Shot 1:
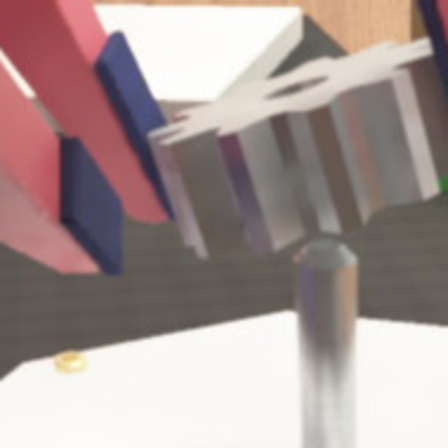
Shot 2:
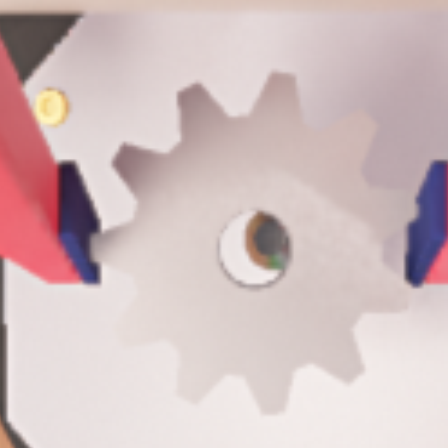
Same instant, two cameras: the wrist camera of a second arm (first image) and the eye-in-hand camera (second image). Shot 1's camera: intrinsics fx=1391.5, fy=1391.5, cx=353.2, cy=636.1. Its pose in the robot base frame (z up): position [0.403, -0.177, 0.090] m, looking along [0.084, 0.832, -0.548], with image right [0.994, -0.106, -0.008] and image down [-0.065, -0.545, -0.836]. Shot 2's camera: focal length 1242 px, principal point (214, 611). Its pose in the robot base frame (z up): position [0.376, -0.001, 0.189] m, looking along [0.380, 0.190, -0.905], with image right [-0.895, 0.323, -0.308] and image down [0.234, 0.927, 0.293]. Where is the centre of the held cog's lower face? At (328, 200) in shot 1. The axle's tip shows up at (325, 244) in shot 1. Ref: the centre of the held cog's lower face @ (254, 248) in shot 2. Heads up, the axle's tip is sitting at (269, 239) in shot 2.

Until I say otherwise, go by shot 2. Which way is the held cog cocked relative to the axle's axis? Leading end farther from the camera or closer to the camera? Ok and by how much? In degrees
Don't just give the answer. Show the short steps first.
Leading end at (254, 248)
10 mm back along its center line: (255, 249)
If it were straight, that would be at (229, 250)
The difference has a component of 24.2 px closer to the camera
At about 8.66 px/mm, that's 24.2 / 8.66 = 2.8 mm
Its tail end leans asin(2.8 / 10) = 16° that way, so its leading end points farther from the camera
=> farther, 16 degrees
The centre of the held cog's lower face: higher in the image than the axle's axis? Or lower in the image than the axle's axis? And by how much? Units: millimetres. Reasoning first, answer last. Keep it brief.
Leading end at (254, 248), axle at (269, 239)
Gap along the axis ≈ 5.1 mm
Pushed straight on, it lands at (266, 246)
Its miss has a component of 7.1 px down in the image
Scale that way ≈ 8.62 px/mm
Offset = 7.1 / 8.62 = 0.8 mm
=> lower, 0.8 mm
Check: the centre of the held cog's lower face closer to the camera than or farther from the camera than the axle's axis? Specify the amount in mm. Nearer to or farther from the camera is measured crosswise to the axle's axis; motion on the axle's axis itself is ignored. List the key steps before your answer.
Shot 2: leading end at (254, 248), axle at (269, 239)
Shot 1: leading end at (328, 200), axle at (325, 244)
Let g be the gap along the axis, d the offset away from shot 2's camera, and s the offset downward in shot 2
s ≈ 0.8 mm
In shot 2 it looks 1.7 mm out along the axis: 0.27 g + 0.96 d - 0.01 s = 1.7
In shot 1 it looks 5.1 mm out along the axis: 0.95 g - 0.05 d + 0.3 s = 5.1
Solving: g = 5.1 mm, d = 0.3 mm
=> farther, 0.3 mm
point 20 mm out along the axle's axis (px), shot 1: (321, 67)
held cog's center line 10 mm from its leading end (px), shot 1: (303, 114)
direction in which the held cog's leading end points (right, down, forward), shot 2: [0.03, -0.29, 0.96]
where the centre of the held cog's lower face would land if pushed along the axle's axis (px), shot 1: (329, 242)
